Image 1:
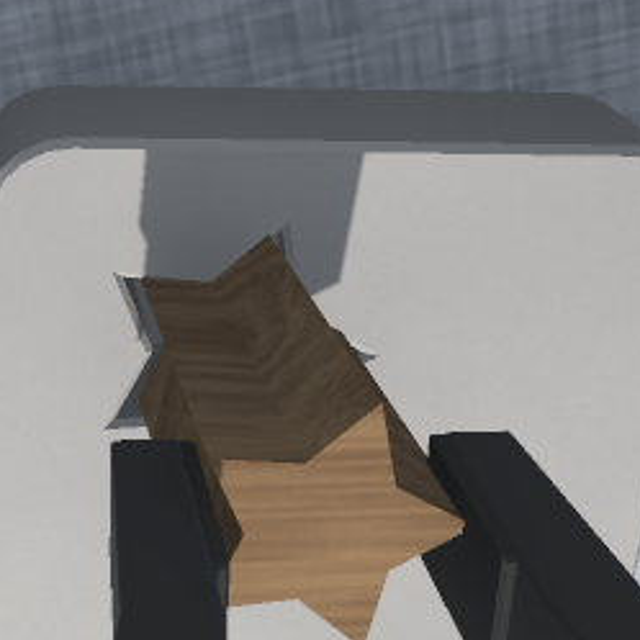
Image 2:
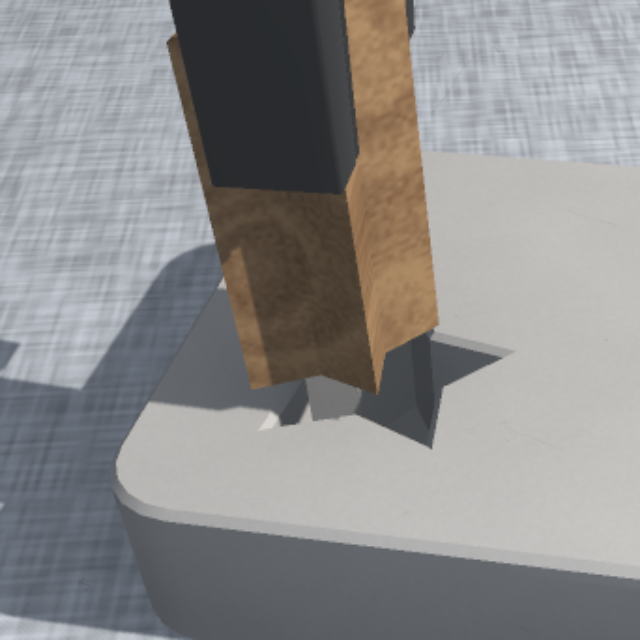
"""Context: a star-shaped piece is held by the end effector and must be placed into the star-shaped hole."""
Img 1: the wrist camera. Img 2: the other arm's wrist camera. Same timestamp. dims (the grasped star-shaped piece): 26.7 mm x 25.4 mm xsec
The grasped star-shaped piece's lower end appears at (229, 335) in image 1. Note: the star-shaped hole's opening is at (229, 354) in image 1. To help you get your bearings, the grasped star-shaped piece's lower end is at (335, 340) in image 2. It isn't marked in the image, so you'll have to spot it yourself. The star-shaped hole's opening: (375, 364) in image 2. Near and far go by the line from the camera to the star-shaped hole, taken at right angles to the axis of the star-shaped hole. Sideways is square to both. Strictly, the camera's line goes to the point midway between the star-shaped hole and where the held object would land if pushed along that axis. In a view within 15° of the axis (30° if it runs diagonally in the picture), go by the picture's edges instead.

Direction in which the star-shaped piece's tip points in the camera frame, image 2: [0.06, 0.71, 0.70]

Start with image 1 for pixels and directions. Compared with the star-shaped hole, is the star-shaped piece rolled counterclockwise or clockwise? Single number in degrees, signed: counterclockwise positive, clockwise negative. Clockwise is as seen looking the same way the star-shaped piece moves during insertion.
+3

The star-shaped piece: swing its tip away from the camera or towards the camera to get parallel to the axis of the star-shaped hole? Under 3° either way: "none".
none

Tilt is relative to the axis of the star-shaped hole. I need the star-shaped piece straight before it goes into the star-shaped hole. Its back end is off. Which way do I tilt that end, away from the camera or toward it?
Away from the camera.
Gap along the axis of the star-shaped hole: 0.43 cm
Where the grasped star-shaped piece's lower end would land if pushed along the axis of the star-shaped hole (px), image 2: (338, 366)
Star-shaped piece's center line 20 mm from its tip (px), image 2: (310, 204)

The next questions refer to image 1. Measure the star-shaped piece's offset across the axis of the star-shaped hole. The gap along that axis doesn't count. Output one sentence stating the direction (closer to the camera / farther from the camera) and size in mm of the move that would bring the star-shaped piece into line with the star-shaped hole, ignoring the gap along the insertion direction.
Move it 4.9 mm farther from the camera.

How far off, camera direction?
4.9 mm too close to the camera.
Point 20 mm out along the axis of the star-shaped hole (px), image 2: (360, 235)
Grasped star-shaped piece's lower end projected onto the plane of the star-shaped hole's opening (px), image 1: (223, 320)

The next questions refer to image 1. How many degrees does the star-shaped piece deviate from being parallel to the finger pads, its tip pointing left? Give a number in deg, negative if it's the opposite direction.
+1

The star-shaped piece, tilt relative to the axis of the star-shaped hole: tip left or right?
Left

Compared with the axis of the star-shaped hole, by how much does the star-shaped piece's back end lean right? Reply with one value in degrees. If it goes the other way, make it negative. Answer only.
+2
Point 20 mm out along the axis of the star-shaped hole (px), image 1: (261, 434)
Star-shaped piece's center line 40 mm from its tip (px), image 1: (313, 506)
